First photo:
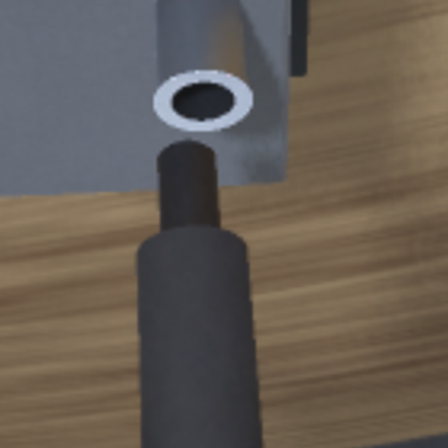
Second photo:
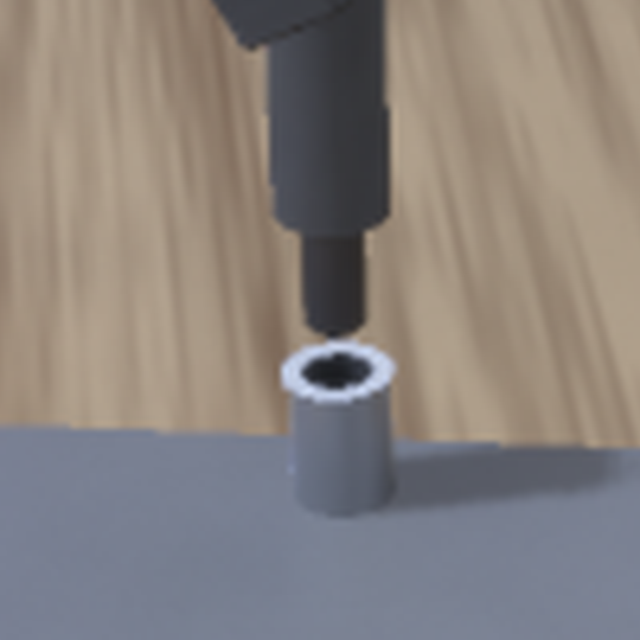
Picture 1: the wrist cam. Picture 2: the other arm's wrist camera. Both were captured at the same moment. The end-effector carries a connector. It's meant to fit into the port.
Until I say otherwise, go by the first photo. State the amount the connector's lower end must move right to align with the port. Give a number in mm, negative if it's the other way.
1.8
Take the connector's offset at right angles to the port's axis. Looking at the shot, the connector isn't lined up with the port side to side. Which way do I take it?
Right
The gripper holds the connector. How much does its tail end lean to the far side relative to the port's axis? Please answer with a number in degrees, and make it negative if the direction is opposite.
1.3
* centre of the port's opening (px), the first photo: (203, 101)
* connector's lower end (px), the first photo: (186, 151)
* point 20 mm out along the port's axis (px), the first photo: (212, 284)
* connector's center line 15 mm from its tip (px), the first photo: (194, 293)
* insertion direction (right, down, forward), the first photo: [0.00, -0.72, 0.70]
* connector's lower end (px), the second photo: (335, 327)
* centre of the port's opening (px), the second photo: (337, 371)
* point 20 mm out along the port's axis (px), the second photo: (323, 160)
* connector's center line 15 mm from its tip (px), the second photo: (330, 165)
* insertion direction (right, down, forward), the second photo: [0.00, 0.80, 0.60]
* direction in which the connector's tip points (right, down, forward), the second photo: [-0.02, 0.81, 0.59]
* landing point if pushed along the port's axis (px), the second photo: (339, 382)
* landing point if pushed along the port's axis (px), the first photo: (184, 105)
